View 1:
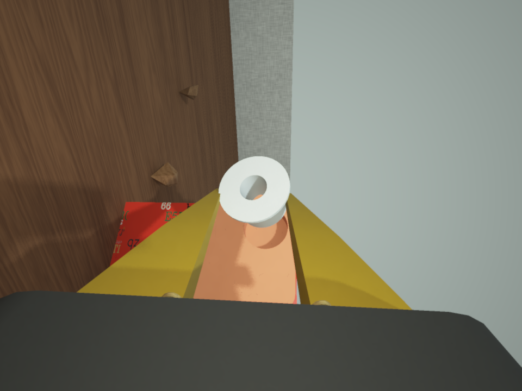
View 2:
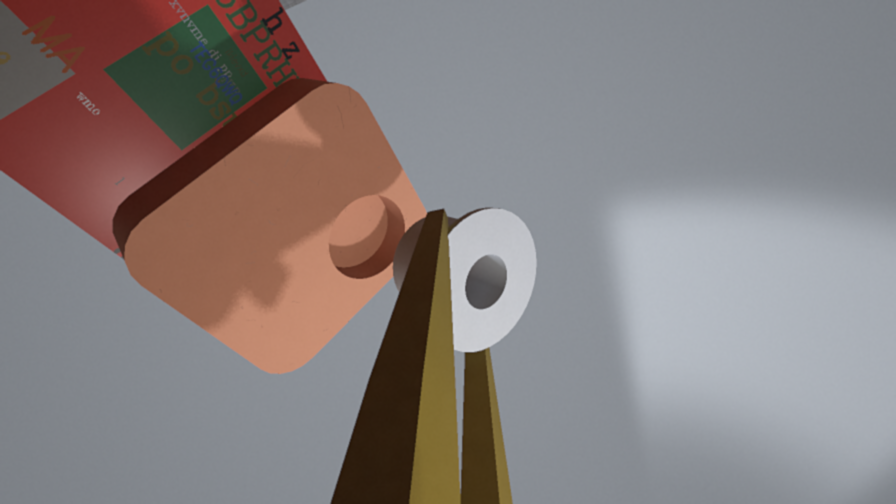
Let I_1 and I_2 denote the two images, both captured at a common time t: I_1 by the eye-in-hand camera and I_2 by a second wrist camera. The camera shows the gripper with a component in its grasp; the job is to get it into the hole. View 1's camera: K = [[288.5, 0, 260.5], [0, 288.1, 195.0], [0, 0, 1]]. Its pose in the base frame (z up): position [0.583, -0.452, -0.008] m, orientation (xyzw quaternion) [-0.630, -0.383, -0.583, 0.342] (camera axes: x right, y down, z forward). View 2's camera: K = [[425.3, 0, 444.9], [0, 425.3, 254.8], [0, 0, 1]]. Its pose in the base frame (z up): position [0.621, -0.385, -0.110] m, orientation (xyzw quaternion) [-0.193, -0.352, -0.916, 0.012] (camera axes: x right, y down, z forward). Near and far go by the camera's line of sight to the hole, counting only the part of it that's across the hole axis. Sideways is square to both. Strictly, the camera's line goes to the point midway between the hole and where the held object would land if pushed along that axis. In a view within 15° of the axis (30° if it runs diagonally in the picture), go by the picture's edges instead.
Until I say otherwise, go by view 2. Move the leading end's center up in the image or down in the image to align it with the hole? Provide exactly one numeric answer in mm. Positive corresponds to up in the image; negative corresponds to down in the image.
-3.8
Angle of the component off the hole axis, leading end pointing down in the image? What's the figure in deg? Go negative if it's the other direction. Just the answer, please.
5
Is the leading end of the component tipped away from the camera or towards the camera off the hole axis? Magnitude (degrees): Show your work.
If it were straight, the component would be seen about 47° from end-on
It's seen about 39° from end-on
Its back end leans 47 - 39 = 8° towards the camera, so its leading end points away from the camera
Final answer: away, 8 degrees
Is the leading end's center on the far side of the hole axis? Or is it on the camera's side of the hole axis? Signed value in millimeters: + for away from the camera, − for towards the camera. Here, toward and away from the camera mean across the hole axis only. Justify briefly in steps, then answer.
View 2: leading end at x=433, y=261, hole at x=369, y=238
View 1: leading end at x=263, y=205, hole at x=265, y=226
Let g be the gap along the axis, d the offset away from view 2's camera, and s the offset downward in view 2
s ≈ -3.8 mm
In view 2 it looks 20.2 mm out along the axis: 0.61 g + 0.79 d + 0.02 s = 20.2
In view 1 it looks 1.2 mm across the axis (right is positive): 0.99 d + 0.13 s = 1.2
Solving: g = 31.0 mm, d = 1.7 mm
Final answer: 1.7
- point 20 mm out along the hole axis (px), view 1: x=263, y=217
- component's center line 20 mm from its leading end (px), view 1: x=255, y=190
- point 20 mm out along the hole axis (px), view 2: x=402, y=258
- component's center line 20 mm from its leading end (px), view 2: x=476, y=278
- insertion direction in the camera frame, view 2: [-0.65, -0.34, 0.67]
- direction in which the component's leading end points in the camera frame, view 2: [-0.61, -0.21, 0.76]
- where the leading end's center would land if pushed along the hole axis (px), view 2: x=378, y=230
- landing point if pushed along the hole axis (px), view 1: x=266, y=221
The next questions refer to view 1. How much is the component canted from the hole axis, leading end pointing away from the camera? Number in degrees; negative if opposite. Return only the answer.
-4
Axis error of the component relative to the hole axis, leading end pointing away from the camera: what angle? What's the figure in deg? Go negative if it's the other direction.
-4
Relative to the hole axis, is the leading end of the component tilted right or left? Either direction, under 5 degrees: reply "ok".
right
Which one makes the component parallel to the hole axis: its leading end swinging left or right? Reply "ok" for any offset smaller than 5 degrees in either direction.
left
